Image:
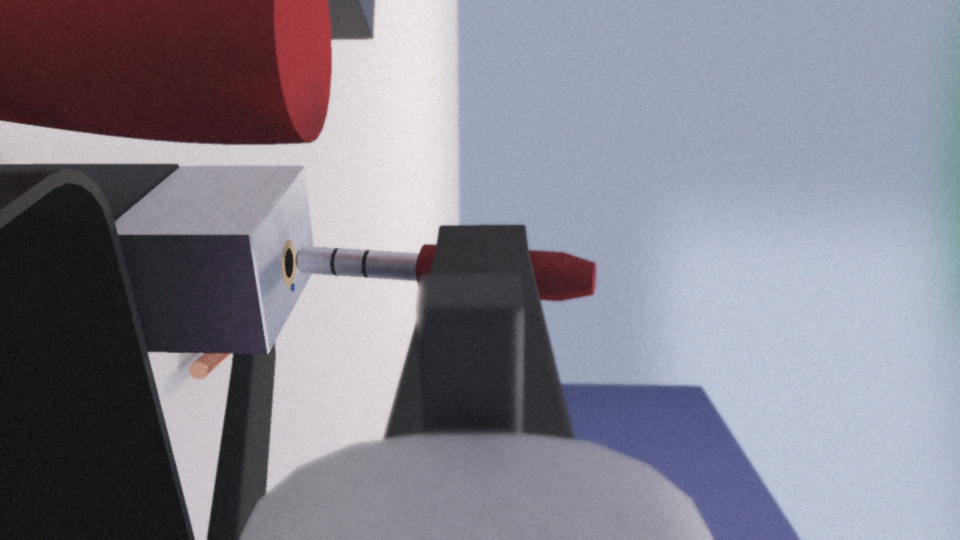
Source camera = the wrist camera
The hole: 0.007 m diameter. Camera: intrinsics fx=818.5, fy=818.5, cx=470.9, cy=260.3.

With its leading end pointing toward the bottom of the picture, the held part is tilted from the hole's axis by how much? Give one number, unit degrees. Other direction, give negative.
-3
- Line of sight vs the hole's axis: 73°
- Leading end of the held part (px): (299, 259)
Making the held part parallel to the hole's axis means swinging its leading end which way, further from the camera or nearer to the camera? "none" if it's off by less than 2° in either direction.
Nearer
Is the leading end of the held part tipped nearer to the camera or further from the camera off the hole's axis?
Further
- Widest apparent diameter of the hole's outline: 30 px
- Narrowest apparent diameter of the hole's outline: 9 px
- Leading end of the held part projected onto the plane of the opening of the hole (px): (288, 259)
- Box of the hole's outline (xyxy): [284, 248, 293, 278]
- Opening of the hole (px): (288, 263)
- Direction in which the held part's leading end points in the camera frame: [-0.97, -0.06, 0.25]
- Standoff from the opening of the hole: 2.7 mm
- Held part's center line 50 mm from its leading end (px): (512, 273)
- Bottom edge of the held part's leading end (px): (299, 268)
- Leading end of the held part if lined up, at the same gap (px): (300, 263)
